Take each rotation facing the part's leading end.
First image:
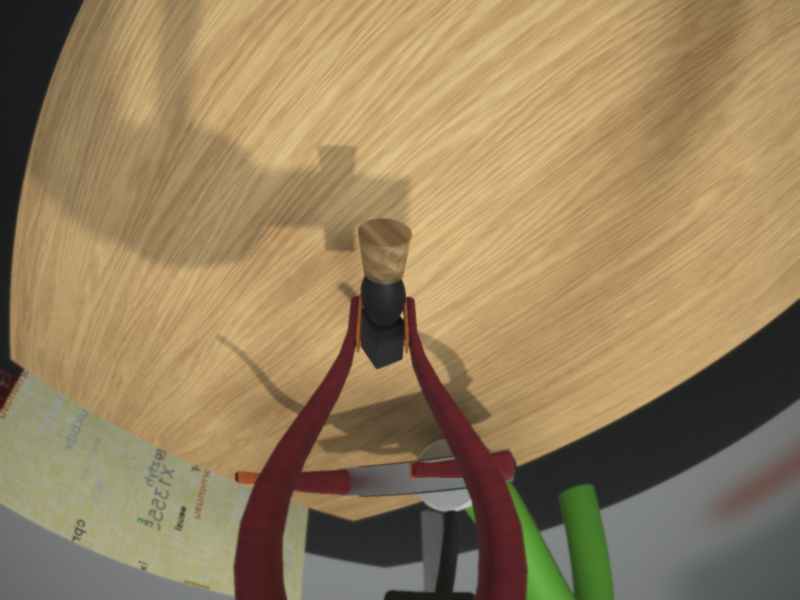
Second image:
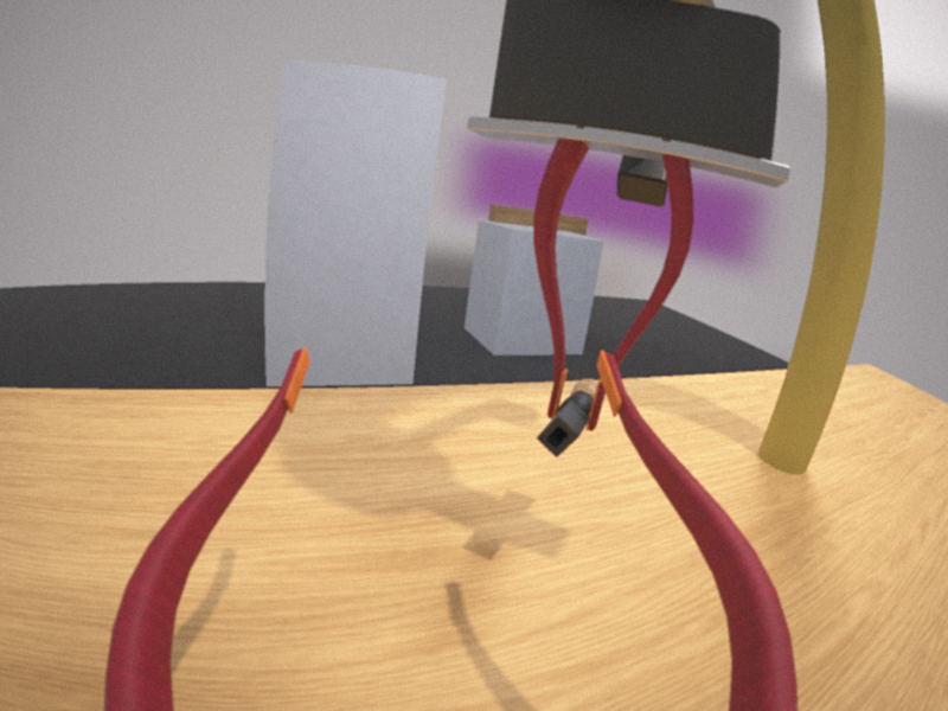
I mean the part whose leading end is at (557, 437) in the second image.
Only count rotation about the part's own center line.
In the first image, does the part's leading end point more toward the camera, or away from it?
away
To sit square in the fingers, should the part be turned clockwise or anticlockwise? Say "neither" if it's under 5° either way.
anticlockwise
